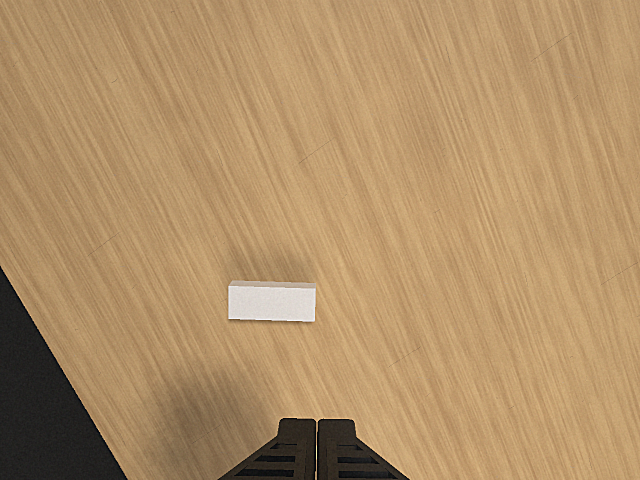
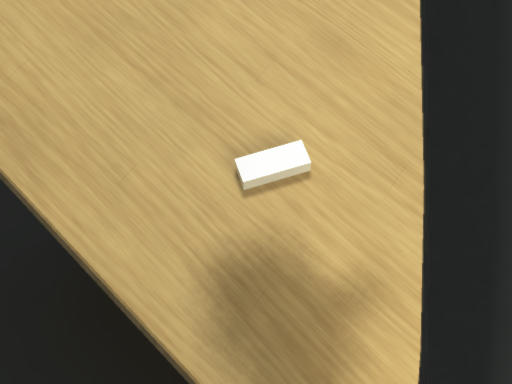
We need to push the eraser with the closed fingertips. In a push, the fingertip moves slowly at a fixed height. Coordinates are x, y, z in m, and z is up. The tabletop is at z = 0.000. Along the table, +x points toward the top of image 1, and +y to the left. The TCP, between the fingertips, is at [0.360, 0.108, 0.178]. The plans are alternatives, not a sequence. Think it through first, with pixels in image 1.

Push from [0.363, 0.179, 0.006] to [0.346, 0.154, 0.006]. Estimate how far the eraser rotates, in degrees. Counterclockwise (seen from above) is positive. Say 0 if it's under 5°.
Center of mass: [272, 300]
Path: [213, 264] to [251, 287]
The line of the push goes through the center of mass.
The fingertip meets that side 59° from head-on, so it slides along it, and the force ends up right of the center of mass.
That turns it counterclockwise.
Answer: 10

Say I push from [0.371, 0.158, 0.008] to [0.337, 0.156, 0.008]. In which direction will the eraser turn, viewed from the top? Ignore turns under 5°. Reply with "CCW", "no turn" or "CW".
Center of mass: [272, 300]
Path: [243, 252] to [248, 302]
Looking along the push, its line passes 0.016 m right of the center of mass.
Pushing on the right turns it counterclockwise.
Answer: CCW

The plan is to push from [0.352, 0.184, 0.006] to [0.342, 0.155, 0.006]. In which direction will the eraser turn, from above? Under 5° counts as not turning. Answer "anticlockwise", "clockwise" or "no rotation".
Center of mass: [272, 300]
Path: [206, 280] to [250, 293]
The line of the push goes through the center of mass.
That leaves almost no lever to turn it.
Answer: no rotation

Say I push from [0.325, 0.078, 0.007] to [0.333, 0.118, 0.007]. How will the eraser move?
Center of mass: [272, 300]
Path: [364, 318] to [305, 307]
The line of the push goes through the center of mass.
That leaves almost no lever to turn it.
Answer: It slides along with almost no turn.

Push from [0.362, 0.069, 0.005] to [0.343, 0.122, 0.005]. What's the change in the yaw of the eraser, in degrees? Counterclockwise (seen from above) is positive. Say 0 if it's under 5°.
Center of mass: [272, 300]
Path: [379, 264] to [298, 291]
The line of the push goes through the center of mass.
That leaves almost no lever to turn it.
Answer: 0

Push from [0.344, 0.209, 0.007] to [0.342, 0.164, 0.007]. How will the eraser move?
Center of mass: [272, 300]
Path: [170, 291] to [236, 294]
Looking along the push, its line passes 0.004 m left of the center of mass.
That leaves almost no lever to turn it.
Answer: It slides along with almost no turn.
